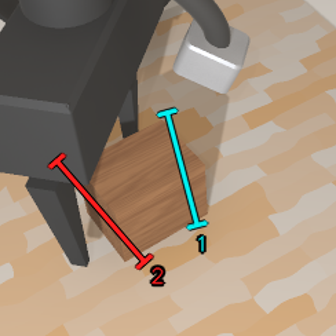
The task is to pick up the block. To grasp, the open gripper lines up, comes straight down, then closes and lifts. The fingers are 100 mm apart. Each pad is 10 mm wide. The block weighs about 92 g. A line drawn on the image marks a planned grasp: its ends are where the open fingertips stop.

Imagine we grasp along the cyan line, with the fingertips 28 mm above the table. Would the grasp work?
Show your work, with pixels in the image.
Open fingertips: (167, 112) and (197, 225)
Way in: clear.
The fingers overlap it by 21 mm from their tips.
They meet a corner or a slope.
That's too steep for friction to hold.
Answer: No.
